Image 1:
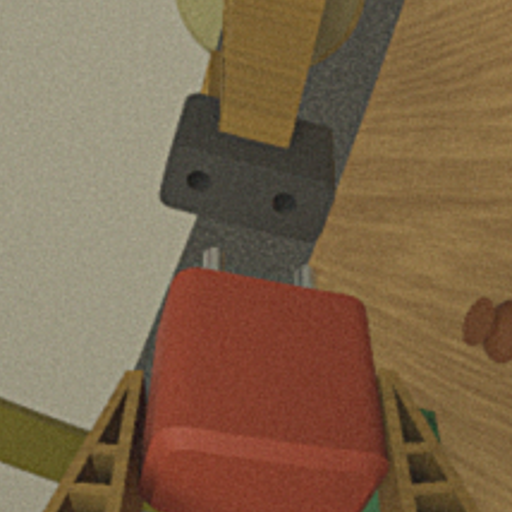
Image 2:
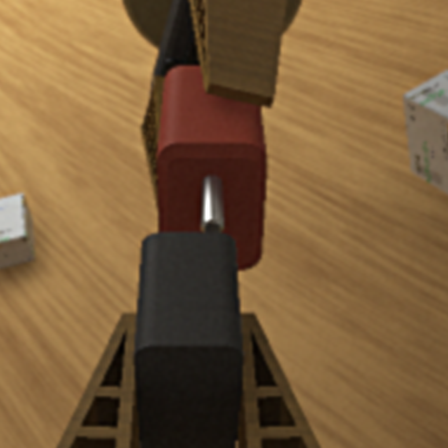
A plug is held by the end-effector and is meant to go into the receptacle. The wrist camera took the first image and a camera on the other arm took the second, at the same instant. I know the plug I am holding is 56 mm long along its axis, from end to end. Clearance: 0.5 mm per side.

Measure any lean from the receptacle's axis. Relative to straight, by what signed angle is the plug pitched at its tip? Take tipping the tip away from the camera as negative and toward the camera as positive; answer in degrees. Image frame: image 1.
+1.7°
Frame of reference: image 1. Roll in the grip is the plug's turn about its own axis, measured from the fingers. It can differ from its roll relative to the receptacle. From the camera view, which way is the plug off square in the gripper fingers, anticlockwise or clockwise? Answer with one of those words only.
clockwise
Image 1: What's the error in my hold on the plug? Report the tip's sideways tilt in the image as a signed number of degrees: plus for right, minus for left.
-3.5°
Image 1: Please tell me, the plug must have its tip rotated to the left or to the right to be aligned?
To the right.
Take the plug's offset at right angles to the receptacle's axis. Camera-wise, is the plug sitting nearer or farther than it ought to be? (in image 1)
farther
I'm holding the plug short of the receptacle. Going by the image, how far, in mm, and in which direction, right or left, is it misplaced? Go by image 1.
5.5 mm, right
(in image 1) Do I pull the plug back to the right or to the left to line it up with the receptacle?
left
